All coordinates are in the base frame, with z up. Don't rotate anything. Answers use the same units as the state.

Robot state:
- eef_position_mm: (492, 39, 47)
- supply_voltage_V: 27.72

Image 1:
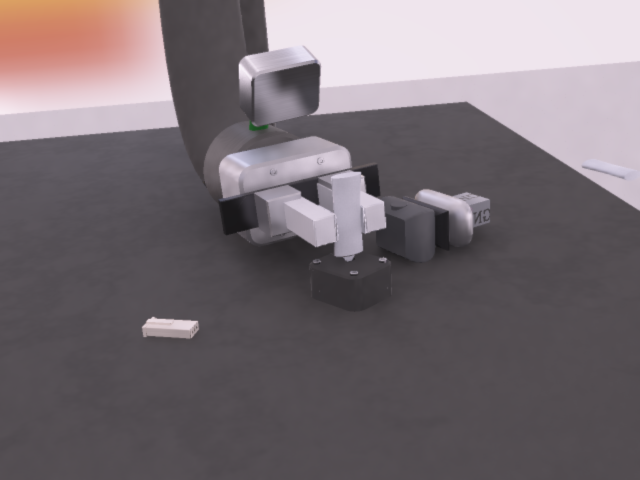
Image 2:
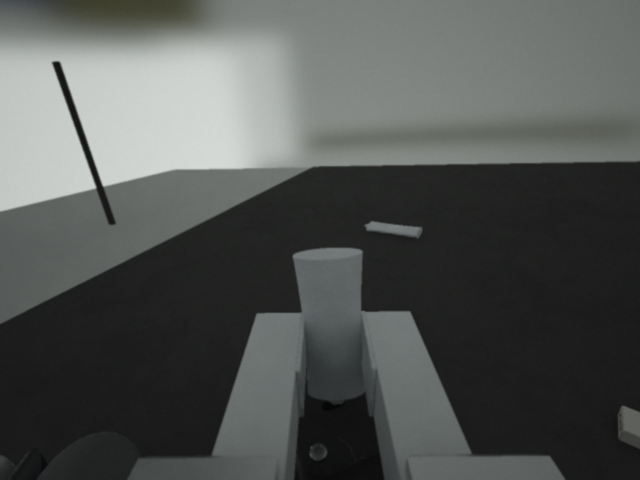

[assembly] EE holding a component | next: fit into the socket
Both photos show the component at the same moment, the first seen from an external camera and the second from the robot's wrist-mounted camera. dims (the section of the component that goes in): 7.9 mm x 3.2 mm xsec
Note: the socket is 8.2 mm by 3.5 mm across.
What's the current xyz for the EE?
(492, 39, 47)
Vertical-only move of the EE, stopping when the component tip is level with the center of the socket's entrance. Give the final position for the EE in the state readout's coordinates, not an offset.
(492, 39, 47)
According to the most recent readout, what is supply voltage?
27.72 V
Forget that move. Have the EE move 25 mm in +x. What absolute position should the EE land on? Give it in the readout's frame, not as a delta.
(517, 39, 47)
